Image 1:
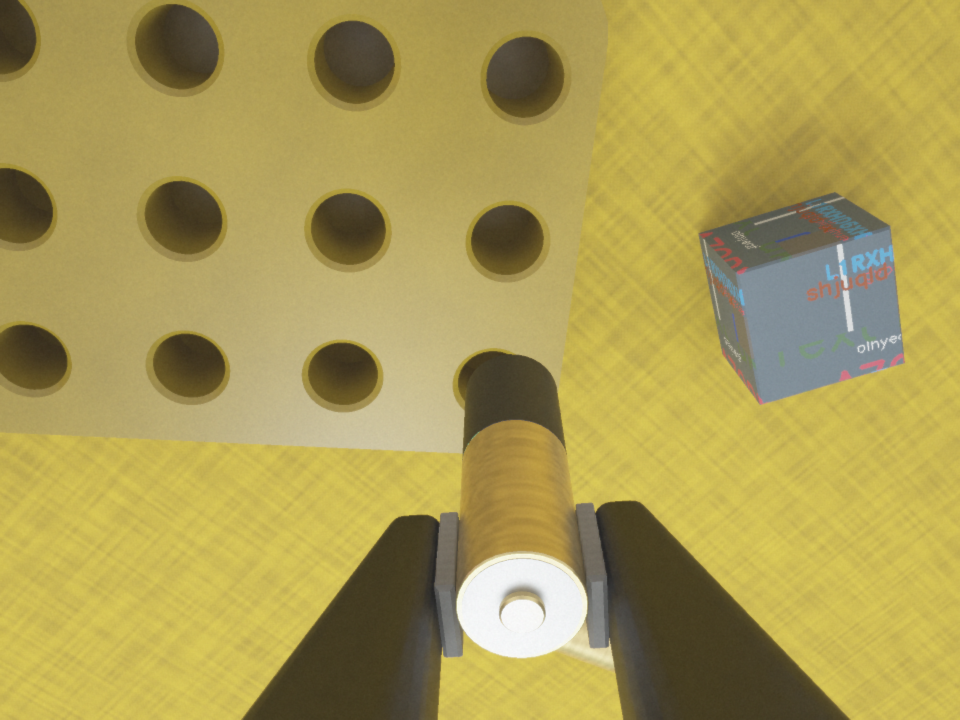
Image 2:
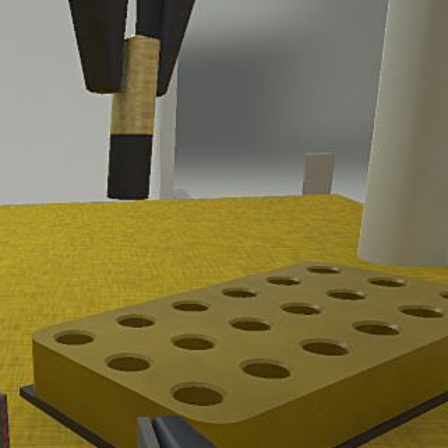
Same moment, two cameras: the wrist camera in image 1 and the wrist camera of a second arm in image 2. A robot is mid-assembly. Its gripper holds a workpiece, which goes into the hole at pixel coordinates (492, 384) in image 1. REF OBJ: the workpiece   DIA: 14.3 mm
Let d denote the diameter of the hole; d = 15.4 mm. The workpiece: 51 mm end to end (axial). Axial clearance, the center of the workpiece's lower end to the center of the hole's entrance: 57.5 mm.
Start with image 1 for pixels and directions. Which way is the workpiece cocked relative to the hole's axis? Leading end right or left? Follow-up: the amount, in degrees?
4° right
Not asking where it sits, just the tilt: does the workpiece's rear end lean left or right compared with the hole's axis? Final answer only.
Left
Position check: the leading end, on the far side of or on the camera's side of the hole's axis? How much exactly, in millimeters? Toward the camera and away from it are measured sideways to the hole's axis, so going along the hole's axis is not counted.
26.4 mm to the camera's side
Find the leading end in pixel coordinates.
[511, 394]
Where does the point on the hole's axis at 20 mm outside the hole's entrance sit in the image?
[500, 427]
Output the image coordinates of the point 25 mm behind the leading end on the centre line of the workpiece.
[515, 481]
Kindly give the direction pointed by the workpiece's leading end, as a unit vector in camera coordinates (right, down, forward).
[0.01, -0.42, 0.91]
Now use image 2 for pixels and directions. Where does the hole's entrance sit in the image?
[74, 337]
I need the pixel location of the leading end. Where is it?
[127, 198]
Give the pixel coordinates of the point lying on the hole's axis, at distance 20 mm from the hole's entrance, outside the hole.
[73, 289]
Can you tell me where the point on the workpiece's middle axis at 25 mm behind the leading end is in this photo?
[132, 122]
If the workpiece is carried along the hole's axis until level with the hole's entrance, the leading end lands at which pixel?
[125, 353]
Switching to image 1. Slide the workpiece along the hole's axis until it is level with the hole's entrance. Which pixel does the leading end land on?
[483, 271]
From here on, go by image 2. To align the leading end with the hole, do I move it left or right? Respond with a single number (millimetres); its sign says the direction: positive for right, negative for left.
-19.8
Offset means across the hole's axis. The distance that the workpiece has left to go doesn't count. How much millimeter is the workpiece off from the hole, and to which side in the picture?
19.8 mm to the right
